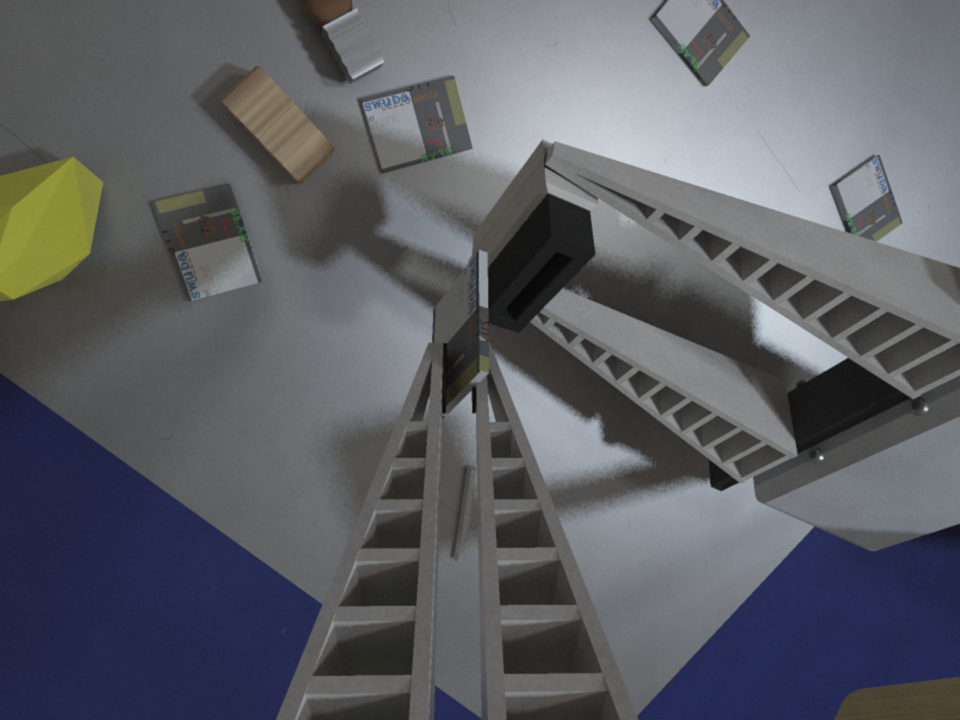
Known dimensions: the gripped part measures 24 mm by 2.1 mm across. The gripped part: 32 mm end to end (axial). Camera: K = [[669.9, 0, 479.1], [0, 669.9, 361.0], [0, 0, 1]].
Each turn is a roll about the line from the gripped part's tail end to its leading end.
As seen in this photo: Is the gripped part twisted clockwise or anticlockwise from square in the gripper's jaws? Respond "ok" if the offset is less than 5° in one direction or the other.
clockwise
